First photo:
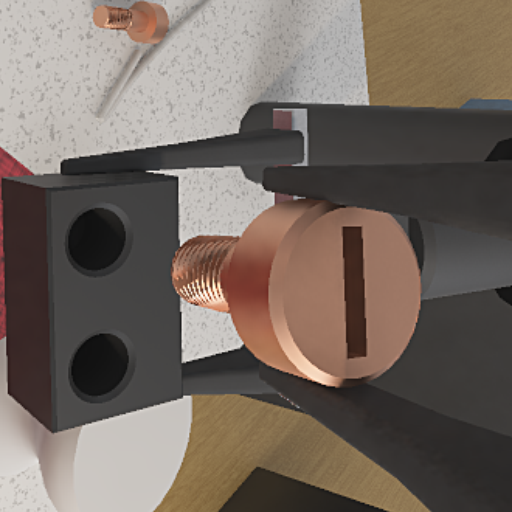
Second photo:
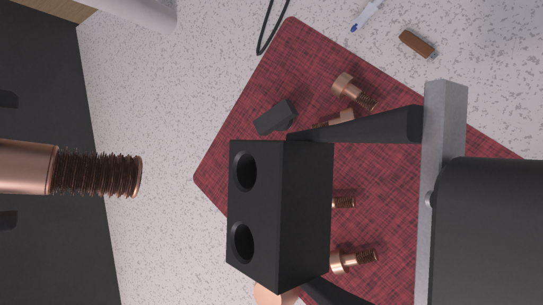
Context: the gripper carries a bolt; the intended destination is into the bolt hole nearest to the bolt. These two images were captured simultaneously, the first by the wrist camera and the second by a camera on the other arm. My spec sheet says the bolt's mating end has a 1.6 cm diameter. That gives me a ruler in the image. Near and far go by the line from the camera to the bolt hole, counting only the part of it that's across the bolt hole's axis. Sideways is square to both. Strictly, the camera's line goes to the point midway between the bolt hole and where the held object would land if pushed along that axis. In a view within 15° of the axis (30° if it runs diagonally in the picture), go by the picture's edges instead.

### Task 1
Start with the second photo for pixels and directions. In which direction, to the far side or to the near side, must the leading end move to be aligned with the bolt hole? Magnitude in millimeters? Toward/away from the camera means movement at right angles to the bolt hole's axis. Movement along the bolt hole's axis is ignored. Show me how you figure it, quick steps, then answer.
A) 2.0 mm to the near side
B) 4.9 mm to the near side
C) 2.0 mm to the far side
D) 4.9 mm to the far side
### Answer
The second photo: leading end at (137, 177), bolt hole at (243, 171)
The first photo: leading end at (201, 270), bolt hole at (99, 239)
Let g be the gap along the axis, d the offset away from the second photo's camera, and s the offset downward in the second photo
s ≈ 0.4 mm
In the second photo it looks 38.2 mm out along the axis: 0.81 g + 0.58 d = 38.2
In the first photo it looks 23.6 mm out along the axis: 0.45 g - 0.77 d + 0.45 s = 23.6
Solving: g = 48.6 mm, d = -2.0 mm
=> C
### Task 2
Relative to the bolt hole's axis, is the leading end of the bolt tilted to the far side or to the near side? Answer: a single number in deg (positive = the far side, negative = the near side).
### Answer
-5
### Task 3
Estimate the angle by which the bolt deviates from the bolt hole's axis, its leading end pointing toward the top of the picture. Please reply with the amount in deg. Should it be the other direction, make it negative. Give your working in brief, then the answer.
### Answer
Leading end at (137, 177)
30 mm back along its center line: (27, 167)
If it were straight, that would be at (25, 182)
The difference has a component of 14.5 px toward the top of the picture
At about 3.42 px/mm, that's 14.5 / 3.42 = 4.2 mm
Its back end leans asin(4.2 / 30) = 8° that way, so its leading end points toward the bottom of the picture
=> -8
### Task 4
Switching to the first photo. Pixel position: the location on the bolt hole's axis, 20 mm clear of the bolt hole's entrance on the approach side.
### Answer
(134, 251)
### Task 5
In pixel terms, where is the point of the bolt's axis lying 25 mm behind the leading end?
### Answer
(256, 277)
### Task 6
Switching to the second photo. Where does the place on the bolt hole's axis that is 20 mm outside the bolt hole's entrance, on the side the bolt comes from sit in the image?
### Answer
(206, 172)
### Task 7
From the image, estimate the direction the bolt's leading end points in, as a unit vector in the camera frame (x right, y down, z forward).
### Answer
[0.81, 0.14, 0.57]
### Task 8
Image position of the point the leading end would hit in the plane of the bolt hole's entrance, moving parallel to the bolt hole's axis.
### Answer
(246, 172)
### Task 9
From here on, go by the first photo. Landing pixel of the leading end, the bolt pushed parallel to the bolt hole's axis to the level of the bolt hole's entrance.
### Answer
(107, 239)
